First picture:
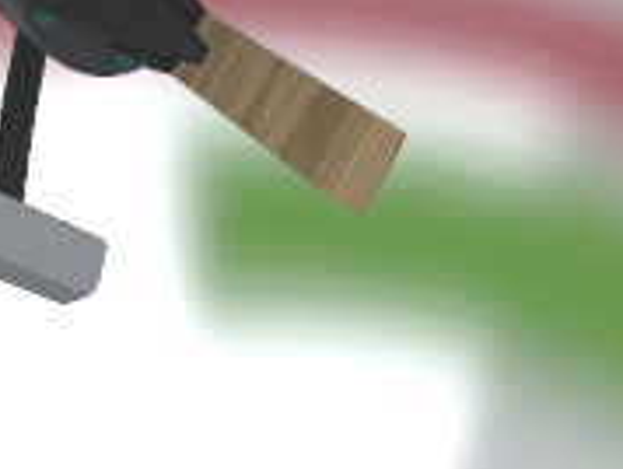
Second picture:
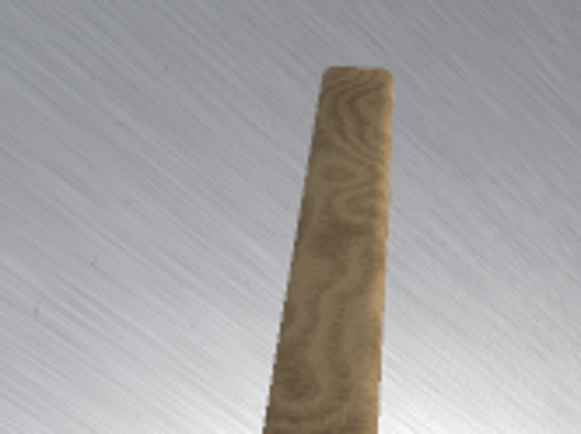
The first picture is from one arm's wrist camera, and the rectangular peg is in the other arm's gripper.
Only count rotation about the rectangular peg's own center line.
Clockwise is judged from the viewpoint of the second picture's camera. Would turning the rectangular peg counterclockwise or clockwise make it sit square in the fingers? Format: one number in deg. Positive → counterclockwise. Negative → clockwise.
0
